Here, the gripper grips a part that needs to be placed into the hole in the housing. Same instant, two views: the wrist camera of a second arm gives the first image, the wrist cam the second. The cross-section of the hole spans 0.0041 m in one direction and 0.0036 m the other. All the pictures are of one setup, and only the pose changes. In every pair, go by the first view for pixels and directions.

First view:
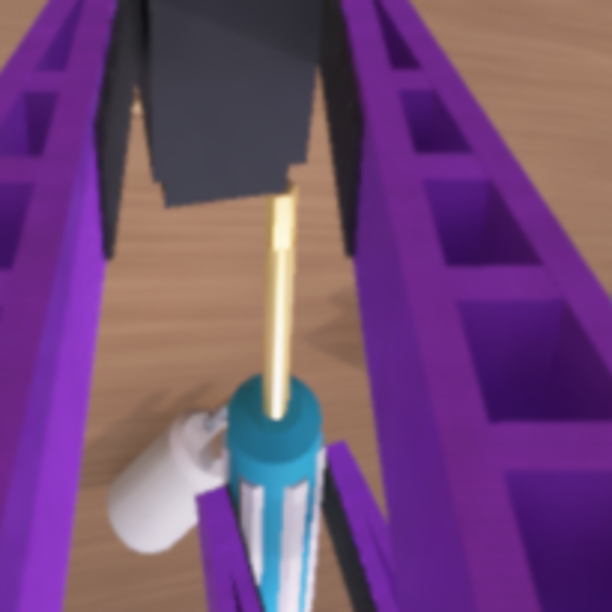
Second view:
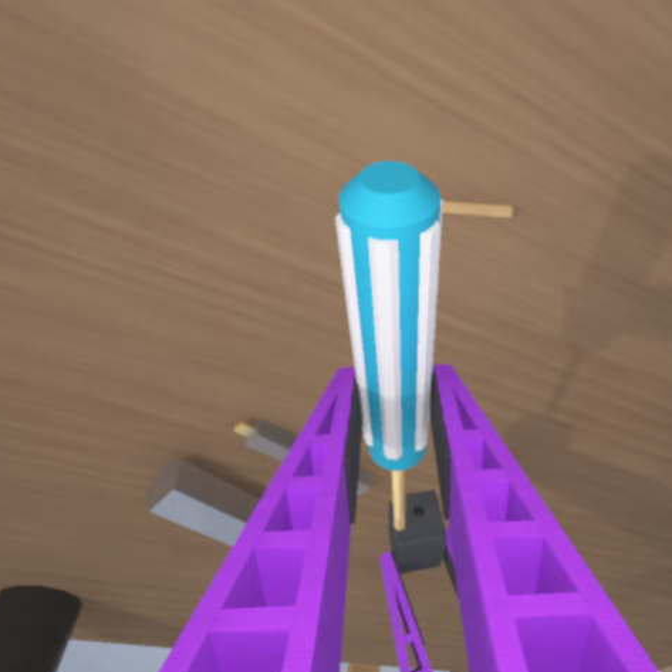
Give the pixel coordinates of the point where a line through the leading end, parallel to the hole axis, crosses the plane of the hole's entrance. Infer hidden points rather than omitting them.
x=282, y=175

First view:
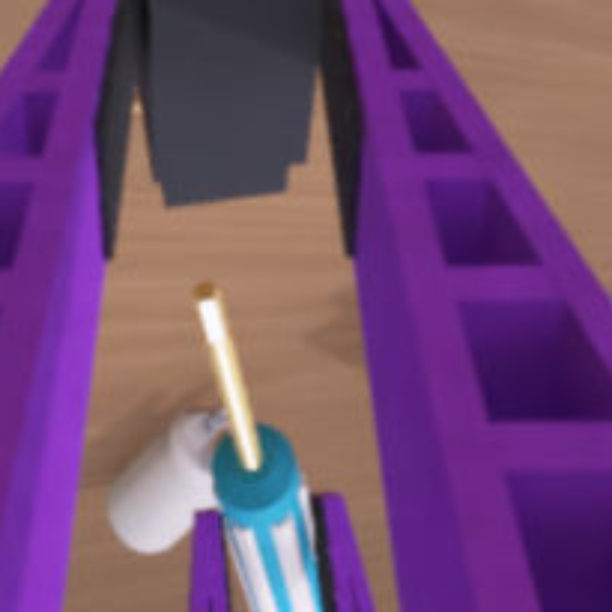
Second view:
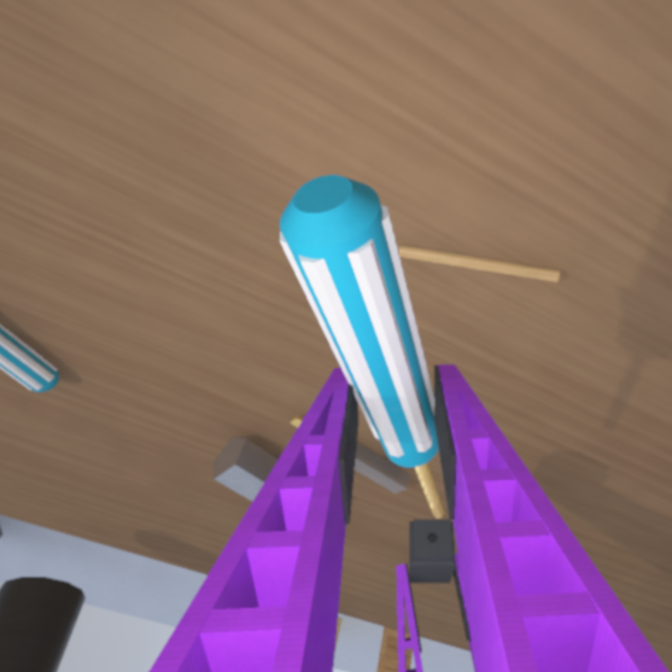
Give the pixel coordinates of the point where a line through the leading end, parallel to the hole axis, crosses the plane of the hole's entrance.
x=209, y=158

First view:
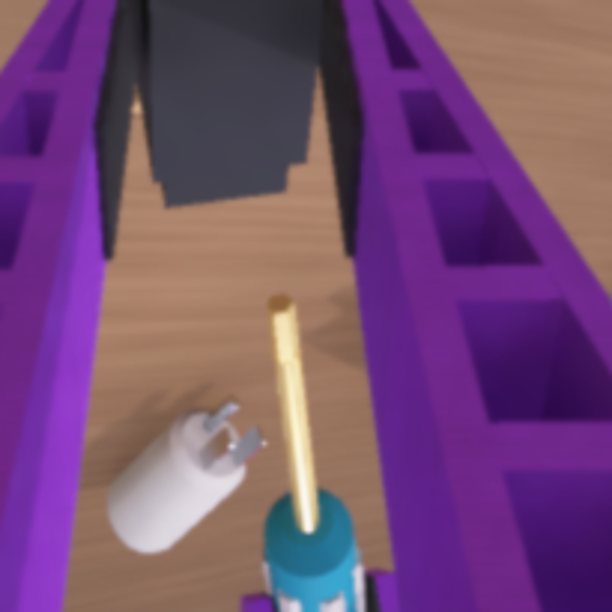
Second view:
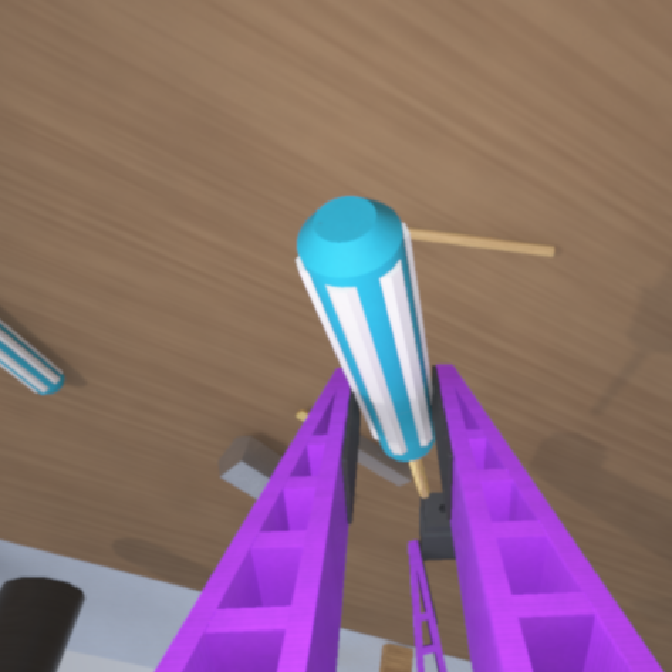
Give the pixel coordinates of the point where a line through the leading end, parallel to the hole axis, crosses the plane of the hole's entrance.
x=293, y=178

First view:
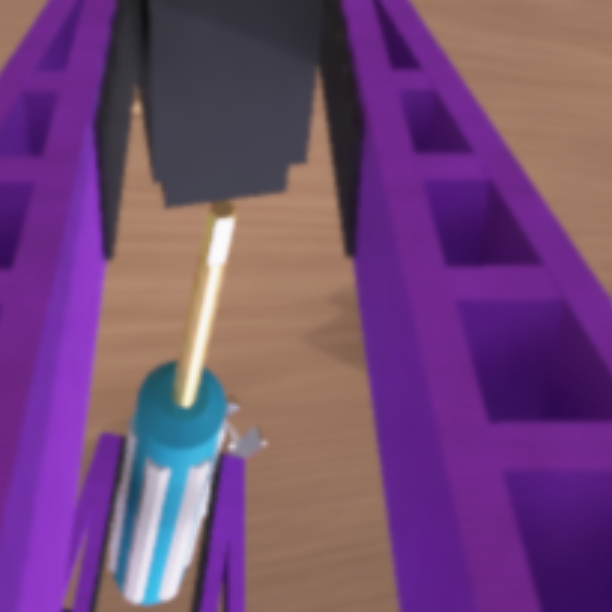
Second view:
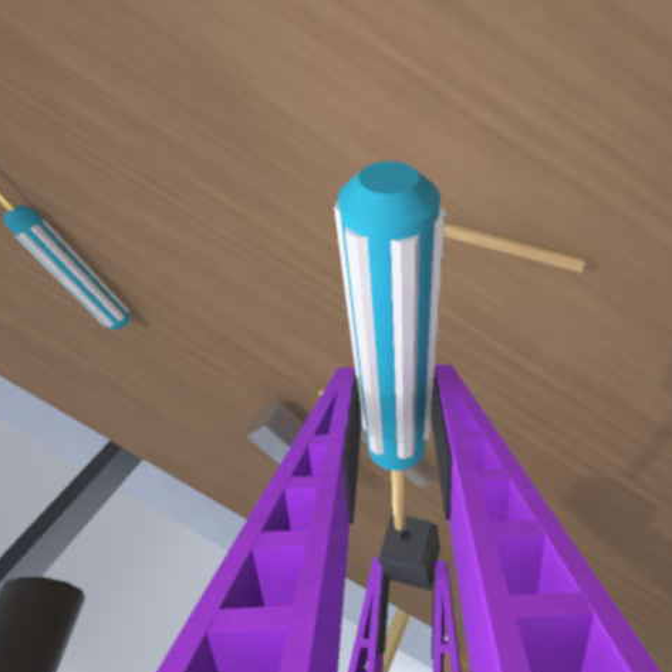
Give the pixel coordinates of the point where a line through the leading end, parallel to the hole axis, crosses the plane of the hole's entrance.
x=225, y=153
